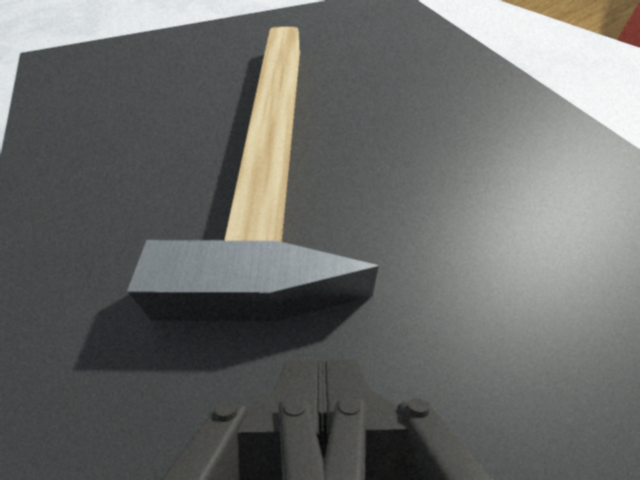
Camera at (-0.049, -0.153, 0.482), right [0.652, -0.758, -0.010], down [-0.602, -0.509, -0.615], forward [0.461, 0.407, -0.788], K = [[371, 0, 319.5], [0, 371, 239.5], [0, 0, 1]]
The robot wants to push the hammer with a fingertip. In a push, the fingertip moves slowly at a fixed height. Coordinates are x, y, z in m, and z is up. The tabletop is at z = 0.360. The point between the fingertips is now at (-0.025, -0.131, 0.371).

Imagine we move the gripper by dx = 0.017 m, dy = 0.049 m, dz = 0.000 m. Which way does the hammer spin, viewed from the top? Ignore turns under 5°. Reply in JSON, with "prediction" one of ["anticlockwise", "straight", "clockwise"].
{"prediction": "straight"}

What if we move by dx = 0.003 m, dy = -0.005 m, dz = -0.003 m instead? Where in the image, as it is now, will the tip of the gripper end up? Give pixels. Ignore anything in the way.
(340, 393)

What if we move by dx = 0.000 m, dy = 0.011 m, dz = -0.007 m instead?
(295, 369)

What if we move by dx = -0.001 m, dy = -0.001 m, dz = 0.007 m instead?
(321, 383)
